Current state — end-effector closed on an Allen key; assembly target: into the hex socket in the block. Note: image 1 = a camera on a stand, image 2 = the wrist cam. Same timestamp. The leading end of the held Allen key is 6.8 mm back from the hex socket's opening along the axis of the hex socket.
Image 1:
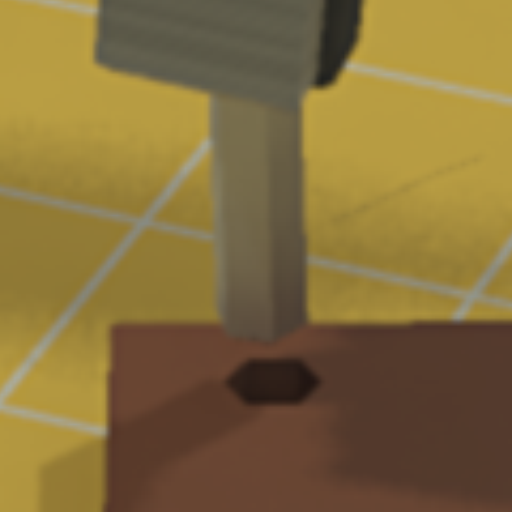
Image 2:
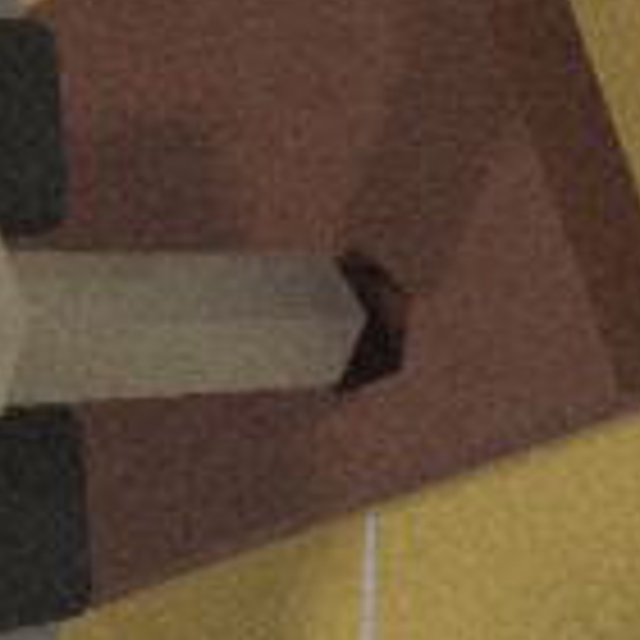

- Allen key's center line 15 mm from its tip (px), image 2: (170, 325)

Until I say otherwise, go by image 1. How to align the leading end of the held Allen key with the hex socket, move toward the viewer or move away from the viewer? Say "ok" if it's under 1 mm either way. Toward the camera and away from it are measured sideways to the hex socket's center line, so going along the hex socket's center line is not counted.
ok
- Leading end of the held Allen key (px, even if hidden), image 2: (305, 321)
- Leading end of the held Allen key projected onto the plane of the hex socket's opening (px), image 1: (263, 381)
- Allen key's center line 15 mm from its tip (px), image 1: (258, 187)
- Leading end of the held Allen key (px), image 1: (262, 321)
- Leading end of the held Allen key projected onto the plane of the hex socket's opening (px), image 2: (362, 317)
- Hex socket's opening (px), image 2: (349, 321)
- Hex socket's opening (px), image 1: (273, 381)

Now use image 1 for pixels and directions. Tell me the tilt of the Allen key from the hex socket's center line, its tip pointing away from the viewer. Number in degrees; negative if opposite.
1
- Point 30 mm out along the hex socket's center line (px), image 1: (270, 111)

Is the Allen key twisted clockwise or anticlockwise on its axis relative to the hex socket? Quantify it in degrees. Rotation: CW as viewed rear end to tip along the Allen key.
17° clockwise

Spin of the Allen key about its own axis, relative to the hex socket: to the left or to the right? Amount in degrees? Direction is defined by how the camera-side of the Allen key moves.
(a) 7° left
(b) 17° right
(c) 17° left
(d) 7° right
c

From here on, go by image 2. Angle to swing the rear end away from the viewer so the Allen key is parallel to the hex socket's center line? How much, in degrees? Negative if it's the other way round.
1

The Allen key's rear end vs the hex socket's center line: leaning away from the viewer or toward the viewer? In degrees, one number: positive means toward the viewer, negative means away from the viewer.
1
